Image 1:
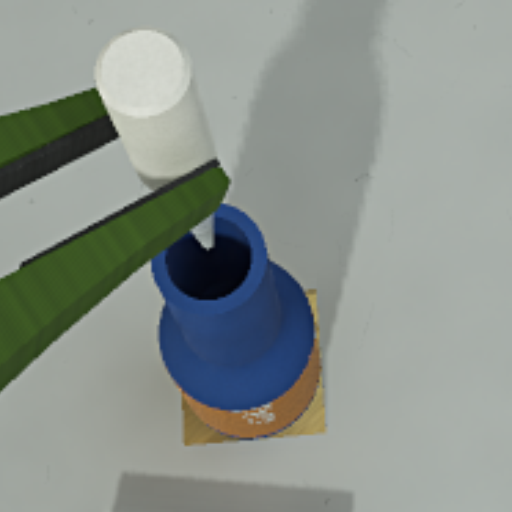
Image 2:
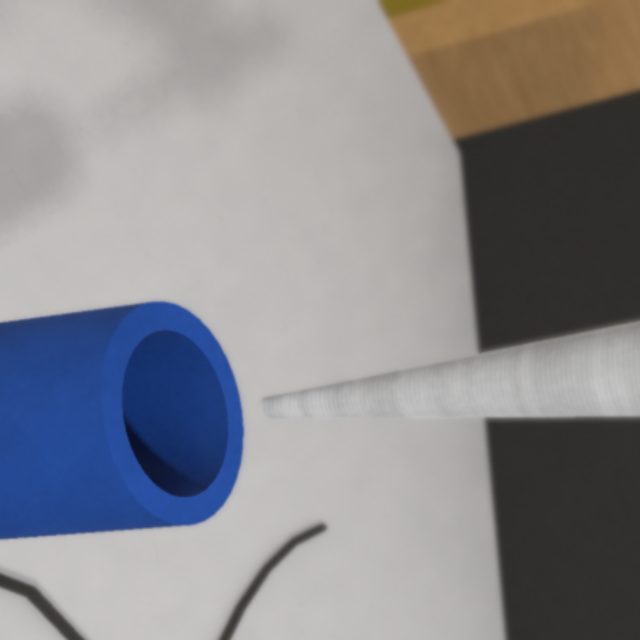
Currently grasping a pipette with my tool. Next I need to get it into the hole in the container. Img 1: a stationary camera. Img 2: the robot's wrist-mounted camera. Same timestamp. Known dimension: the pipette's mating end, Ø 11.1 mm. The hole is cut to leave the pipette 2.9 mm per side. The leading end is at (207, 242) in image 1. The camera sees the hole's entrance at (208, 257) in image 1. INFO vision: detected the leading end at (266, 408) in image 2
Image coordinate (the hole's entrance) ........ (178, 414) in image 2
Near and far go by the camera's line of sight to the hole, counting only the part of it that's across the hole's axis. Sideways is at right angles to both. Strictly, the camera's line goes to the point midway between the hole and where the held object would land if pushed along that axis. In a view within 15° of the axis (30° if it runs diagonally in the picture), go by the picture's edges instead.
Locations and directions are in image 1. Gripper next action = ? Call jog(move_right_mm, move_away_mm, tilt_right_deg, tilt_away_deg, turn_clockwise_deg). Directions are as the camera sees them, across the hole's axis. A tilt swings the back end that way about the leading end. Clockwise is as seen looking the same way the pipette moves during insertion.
jog(-0.8, -0.2, 0, 0, 0)
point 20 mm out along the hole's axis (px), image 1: (198, 231)
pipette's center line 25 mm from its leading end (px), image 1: (194, 207)
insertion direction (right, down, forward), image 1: [-0.02, 0.36, 0.93]
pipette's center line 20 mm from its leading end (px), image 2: (447, 389)
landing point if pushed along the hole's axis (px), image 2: (183, 416)
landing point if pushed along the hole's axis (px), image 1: (212, 255)

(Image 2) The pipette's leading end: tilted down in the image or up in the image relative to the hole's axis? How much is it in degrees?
0 degrees
